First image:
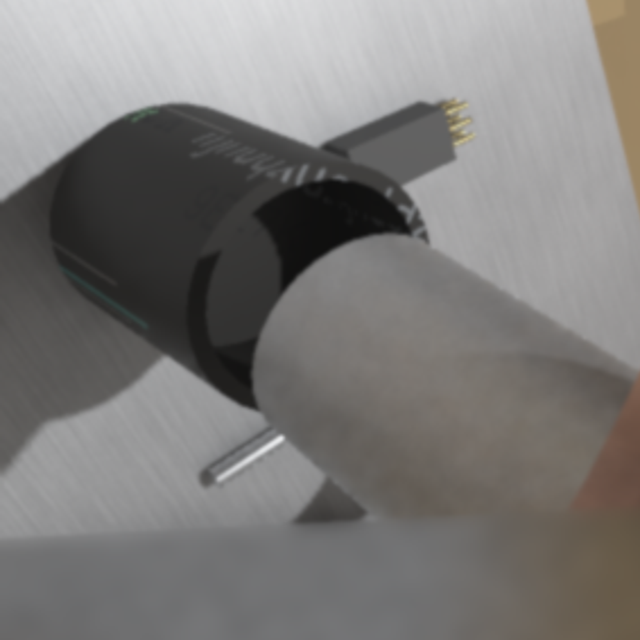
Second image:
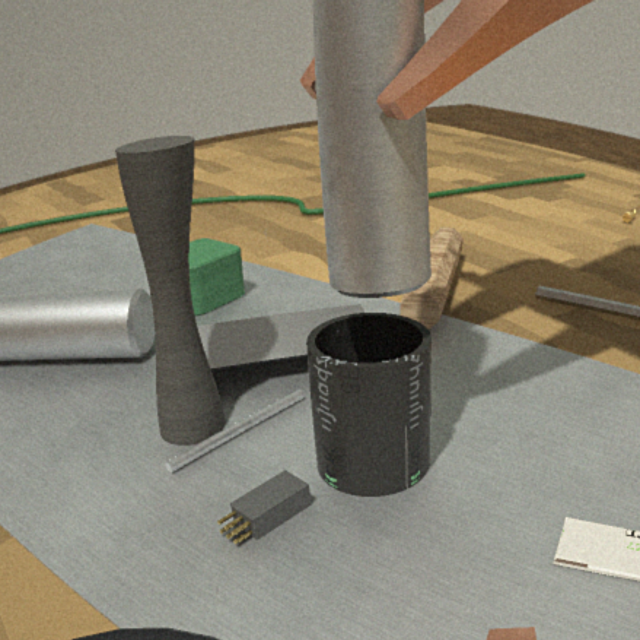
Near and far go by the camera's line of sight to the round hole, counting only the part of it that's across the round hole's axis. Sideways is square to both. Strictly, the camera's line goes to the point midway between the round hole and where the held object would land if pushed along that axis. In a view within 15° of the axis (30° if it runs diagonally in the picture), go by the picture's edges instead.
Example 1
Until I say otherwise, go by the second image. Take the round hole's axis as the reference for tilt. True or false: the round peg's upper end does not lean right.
true
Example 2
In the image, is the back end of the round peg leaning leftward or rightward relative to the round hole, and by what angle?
Leftward, 3.4°
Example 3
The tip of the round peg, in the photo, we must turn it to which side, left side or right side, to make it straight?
left
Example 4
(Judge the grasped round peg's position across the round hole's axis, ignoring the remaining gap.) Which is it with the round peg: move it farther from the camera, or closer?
Move it closer to the camera, 2.6 mm.
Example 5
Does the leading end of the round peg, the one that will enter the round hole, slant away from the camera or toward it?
toward
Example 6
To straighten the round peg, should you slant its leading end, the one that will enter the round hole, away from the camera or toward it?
away
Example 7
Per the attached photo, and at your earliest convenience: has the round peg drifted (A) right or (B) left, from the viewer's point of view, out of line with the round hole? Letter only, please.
A
